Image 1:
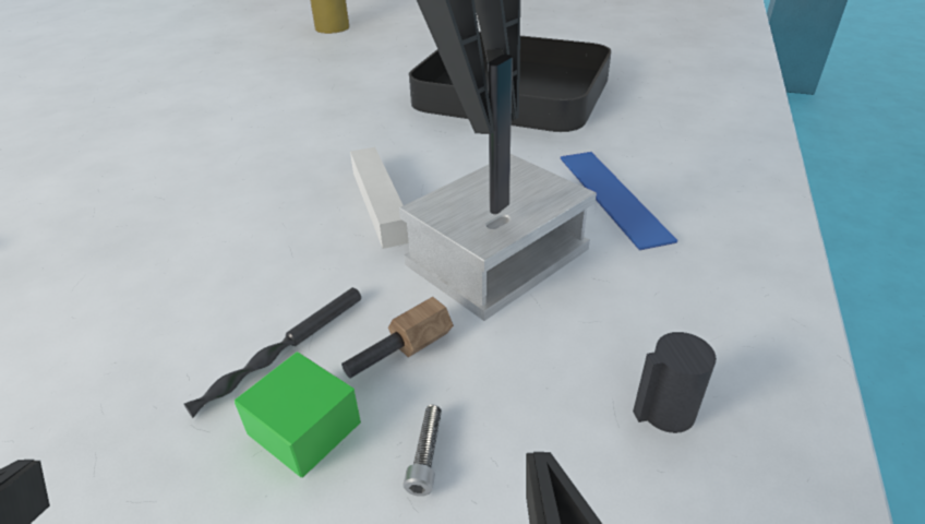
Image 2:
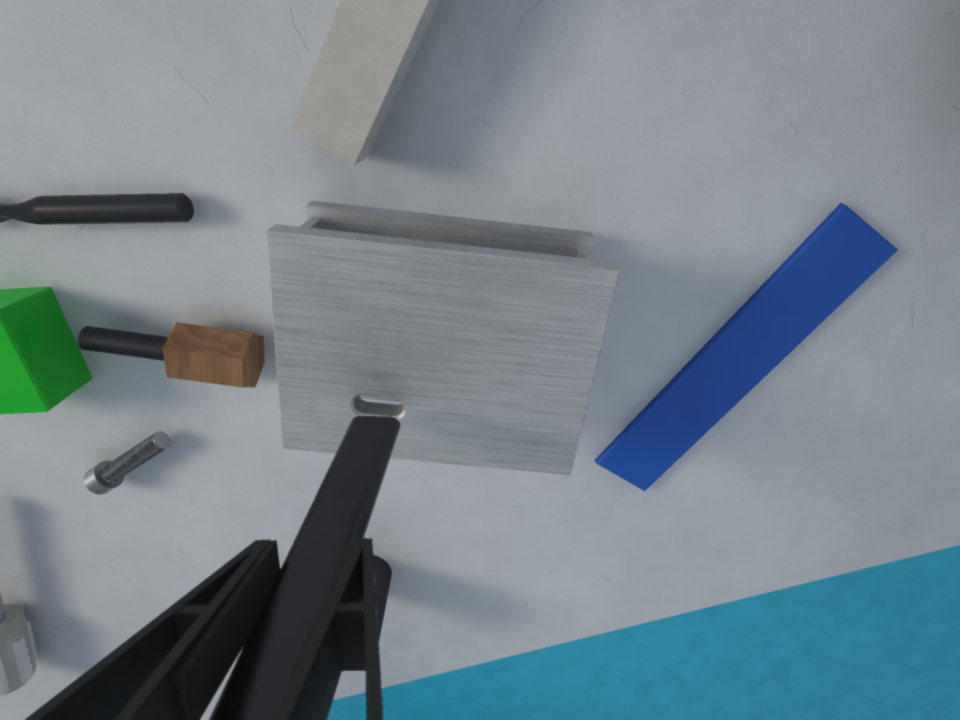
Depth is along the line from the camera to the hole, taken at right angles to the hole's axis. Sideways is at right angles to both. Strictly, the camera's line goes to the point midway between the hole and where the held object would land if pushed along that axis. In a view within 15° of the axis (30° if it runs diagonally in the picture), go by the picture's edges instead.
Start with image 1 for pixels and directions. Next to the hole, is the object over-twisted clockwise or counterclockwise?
counterclockwise

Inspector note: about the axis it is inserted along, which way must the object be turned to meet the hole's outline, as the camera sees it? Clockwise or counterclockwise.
clockwise

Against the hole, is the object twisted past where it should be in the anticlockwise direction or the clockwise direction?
anticlockwise

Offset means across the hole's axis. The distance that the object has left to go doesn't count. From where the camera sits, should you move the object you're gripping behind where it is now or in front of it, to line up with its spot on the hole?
In front

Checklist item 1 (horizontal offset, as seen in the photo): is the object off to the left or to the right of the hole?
Right

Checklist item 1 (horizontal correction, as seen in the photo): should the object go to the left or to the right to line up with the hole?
Left

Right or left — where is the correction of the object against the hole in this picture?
Left

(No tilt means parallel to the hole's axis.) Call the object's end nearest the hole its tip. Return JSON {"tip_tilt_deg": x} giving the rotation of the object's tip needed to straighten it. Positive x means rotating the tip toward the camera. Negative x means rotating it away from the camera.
{"tip_tilt_deg": 3}

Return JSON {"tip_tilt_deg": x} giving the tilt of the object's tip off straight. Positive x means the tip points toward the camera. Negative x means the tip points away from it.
{"tip_tilt_deg": -3}

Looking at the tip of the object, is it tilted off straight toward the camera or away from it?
Away
